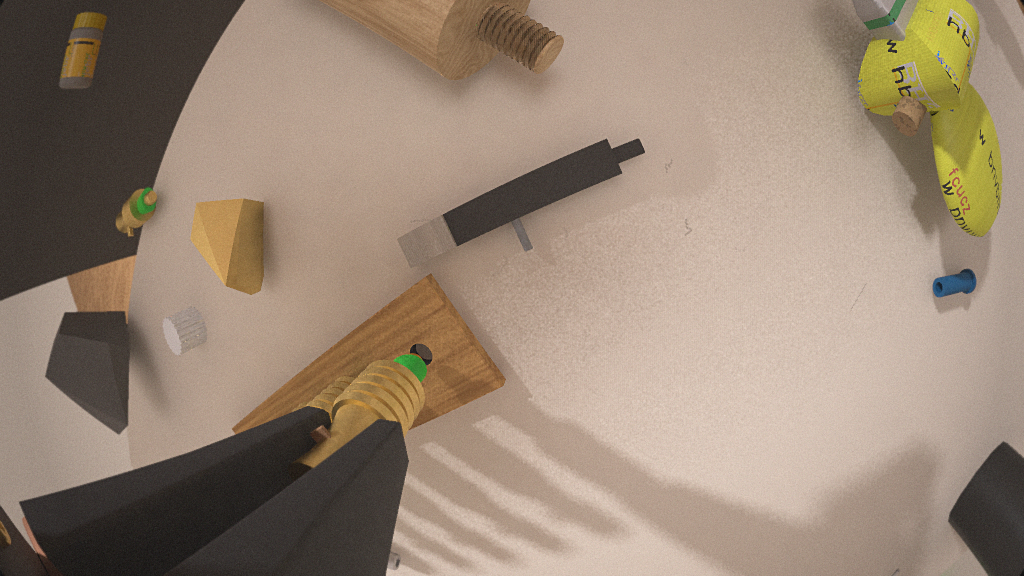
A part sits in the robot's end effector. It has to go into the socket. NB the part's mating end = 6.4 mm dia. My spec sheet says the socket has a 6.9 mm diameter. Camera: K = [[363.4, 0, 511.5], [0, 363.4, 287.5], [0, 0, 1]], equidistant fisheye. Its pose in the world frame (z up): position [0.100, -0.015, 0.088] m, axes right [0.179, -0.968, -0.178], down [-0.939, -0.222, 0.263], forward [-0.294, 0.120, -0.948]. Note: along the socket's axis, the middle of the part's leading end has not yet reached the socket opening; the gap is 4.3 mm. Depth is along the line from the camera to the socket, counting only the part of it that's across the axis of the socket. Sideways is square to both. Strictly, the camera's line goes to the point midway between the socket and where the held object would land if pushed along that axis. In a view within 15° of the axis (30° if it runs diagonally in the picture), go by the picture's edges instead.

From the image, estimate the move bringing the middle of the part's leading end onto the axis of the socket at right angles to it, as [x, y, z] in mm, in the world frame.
[0.0, 0.0, 0.0]
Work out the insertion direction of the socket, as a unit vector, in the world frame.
[0.00, 0.00, -1.00]
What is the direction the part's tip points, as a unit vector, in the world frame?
[0.02, 0.04, -1.00]
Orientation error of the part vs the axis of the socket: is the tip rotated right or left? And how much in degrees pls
Left, 3°
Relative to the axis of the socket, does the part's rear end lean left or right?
Right
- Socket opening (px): (421, 354)
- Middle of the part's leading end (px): (414, 361)
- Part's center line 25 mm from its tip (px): (372, 416)
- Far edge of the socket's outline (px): (414, 362)
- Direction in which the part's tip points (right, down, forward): [0.14, -0.30, 0.95]
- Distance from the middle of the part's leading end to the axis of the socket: 0 mm
